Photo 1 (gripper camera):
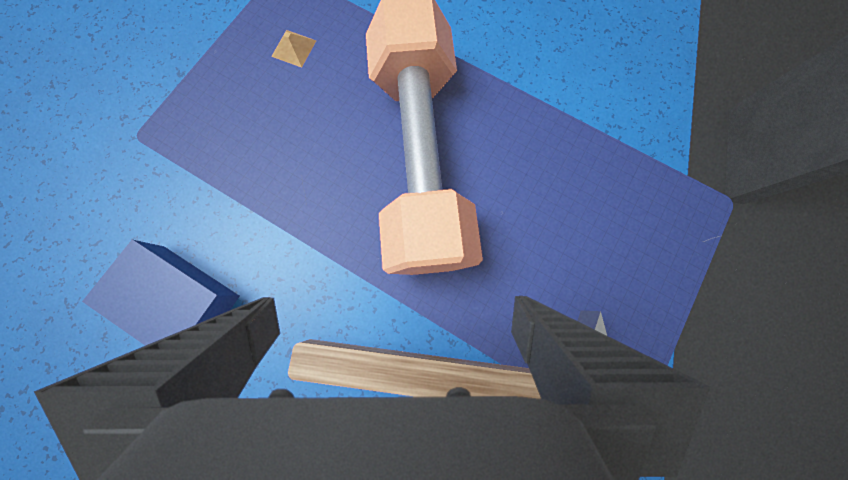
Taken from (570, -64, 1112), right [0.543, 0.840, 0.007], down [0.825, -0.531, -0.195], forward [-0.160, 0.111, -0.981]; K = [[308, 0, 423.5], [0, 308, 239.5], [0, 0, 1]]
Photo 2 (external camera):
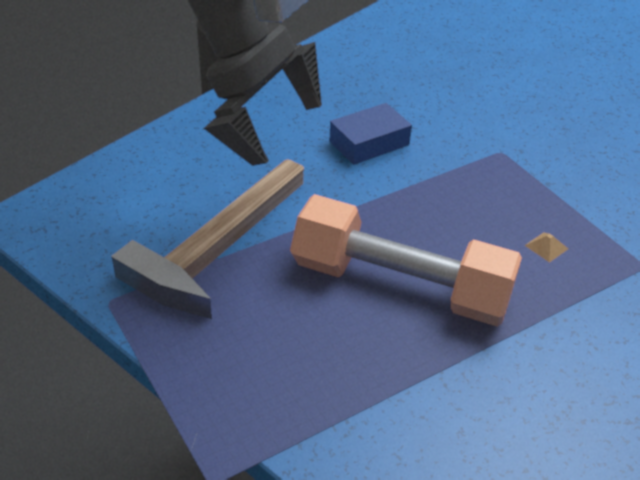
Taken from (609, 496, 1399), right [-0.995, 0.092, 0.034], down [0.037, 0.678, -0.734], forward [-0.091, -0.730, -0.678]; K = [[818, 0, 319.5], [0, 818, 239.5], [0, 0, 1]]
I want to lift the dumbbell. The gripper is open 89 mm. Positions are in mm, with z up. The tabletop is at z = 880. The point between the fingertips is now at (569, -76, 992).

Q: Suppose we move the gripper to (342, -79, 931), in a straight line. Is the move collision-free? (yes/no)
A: yes

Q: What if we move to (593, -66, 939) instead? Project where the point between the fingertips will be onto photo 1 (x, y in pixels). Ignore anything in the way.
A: (442, 338)

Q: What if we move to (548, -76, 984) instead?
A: (370, 270)
